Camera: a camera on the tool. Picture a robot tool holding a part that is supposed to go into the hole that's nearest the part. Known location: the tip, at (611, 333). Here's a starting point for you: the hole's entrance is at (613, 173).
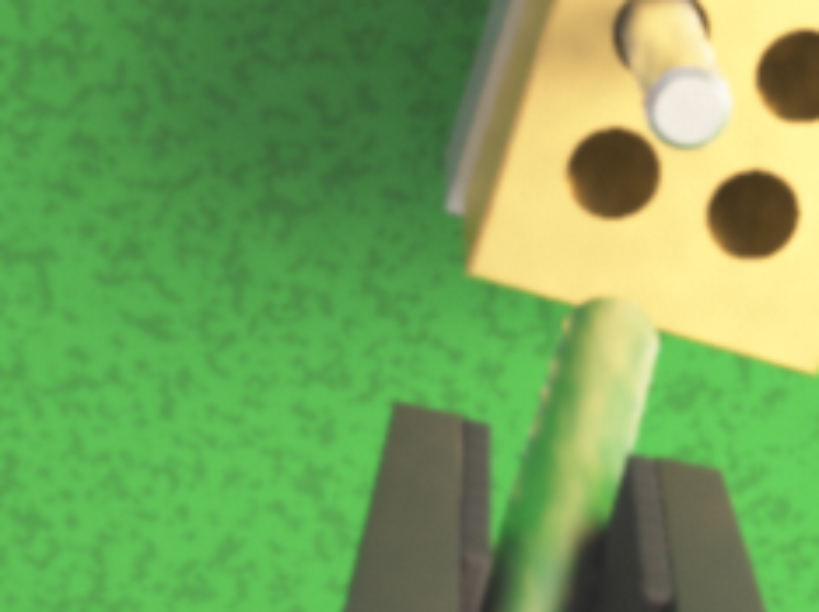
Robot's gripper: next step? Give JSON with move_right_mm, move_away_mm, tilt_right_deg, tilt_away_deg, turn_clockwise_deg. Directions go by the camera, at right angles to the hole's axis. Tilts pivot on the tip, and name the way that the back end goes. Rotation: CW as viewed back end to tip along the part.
{"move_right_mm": 3.1, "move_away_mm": 3.7, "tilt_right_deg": 12, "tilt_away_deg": -6, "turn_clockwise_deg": 0}
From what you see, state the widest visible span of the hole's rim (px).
97
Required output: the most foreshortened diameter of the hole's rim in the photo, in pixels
93
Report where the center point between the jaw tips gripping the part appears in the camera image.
(529, 546)
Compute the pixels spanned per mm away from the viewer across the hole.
9.7
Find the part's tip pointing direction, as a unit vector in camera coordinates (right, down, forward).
[0.17, -0.52, 0.84]
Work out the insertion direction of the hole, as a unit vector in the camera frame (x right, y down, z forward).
[-0.02, -0.41, 0.91]
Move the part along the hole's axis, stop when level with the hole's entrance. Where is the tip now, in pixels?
(576, 145)
